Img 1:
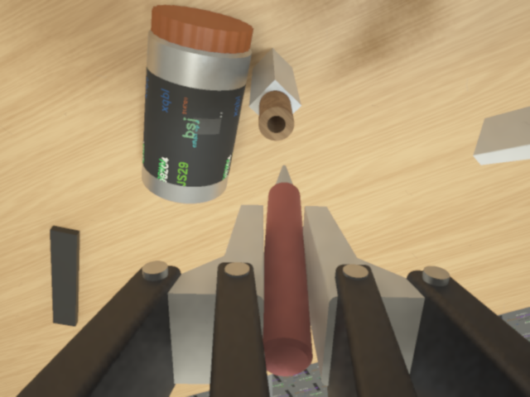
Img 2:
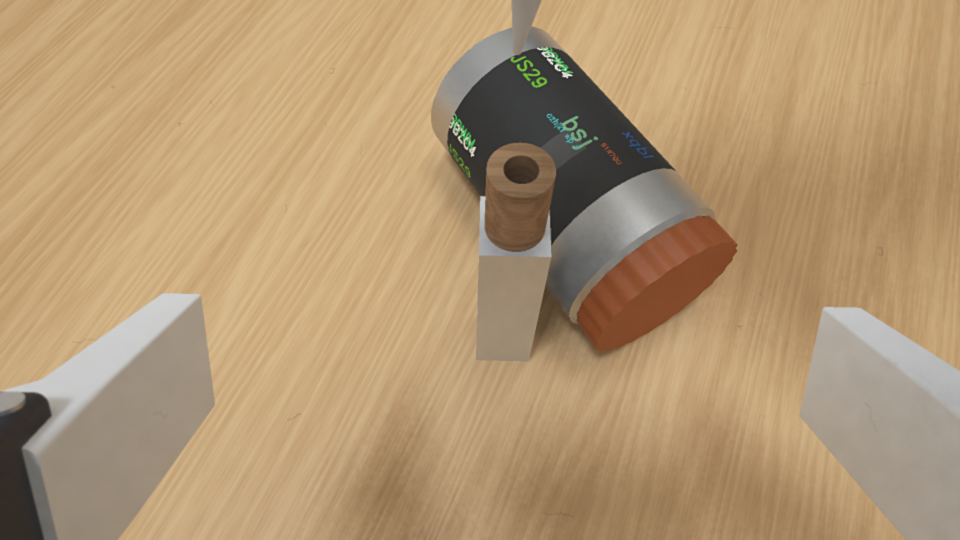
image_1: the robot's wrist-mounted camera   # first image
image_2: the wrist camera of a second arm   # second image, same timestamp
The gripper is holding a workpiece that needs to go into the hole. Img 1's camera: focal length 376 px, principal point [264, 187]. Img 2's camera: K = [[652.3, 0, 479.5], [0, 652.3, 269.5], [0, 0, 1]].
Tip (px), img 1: [284, 166]
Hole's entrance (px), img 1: [276, 124]
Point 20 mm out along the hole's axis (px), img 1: [277, 142]
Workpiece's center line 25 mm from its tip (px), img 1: [284, 197]
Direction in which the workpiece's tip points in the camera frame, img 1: [0.04, -0.48, 0.88]
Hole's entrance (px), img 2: [521, 169]
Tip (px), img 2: [516, 51]
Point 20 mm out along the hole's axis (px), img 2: [527, 114]
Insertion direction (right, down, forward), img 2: [-0.02, 0.49, 0.87]
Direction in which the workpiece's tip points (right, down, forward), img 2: [-0.09, 0.48, 0.87]
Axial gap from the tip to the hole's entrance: 38 mm
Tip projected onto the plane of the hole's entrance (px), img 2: [507, 167]
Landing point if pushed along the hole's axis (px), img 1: [280, 129]
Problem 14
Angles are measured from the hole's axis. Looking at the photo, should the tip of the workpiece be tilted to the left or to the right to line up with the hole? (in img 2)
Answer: To the right.
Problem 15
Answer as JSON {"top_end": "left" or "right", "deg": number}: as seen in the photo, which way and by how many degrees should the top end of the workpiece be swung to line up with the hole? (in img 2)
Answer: {"top_end": "left", "deg": 4}
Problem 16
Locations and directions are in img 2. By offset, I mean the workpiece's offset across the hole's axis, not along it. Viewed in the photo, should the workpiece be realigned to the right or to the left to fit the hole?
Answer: Right
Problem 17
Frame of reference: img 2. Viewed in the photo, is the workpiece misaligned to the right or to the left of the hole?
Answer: Left
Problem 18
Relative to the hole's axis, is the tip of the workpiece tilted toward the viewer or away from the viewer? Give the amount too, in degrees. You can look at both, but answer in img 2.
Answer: 0°
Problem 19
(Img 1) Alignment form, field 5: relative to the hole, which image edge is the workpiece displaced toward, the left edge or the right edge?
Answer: Right edge
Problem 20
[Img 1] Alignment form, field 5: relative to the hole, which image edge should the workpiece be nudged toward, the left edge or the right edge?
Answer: Left edge
